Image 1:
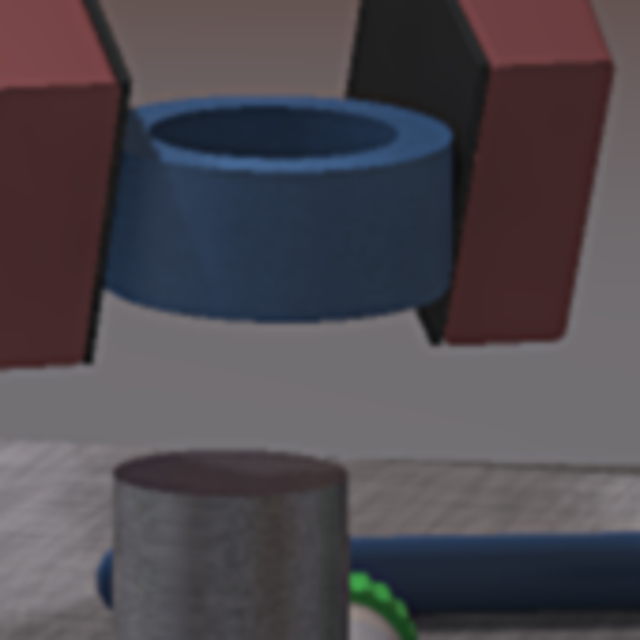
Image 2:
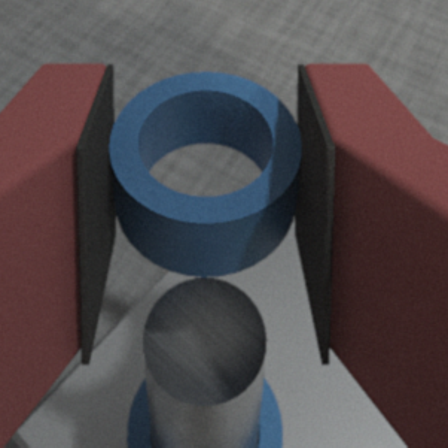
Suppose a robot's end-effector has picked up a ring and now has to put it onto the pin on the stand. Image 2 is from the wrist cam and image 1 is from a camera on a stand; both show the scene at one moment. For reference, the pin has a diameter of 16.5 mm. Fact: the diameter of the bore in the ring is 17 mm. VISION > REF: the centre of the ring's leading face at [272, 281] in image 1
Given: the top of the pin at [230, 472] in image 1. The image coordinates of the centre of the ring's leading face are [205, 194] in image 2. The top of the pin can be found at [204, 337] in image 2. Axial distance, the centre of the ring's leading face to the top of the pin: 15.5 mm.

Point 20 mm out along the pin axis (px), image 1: [227, 190]
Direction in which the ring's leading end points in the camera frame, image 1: [0.01, 0.99, 0.15]
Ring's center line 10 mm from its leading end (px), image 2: [205, 142]
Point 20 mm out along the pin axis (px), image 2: [204, 253]
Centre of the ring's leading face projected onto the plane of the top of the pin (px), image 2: [205, 258]
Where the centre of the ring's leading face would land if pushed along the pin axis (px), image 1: [274, 504]
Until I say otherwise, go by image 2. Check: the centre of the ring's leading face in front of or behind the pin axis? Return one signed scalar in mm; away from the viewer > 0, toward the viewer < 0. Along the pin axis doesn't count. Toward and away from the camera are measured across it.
11.1
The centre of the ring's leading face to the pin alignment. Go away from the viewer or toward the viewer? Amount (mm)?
11.1 mm toward
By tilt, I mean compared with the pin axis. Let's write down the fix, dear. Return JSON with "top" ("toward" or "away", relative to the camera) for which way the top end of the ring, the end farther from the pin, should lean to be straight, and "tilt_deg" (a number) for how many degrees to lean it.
{"top": "toward", "tilt_deg": 4}
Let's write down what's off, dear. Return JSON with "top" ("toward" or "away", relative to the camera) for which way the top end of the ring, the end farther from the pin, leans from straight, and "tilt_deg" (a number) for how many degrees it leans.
{"top": "away", "tilt_deg": 4}
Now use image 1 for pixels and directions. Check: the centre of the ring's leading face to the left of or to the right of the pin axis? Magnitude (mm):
3.0 mm right
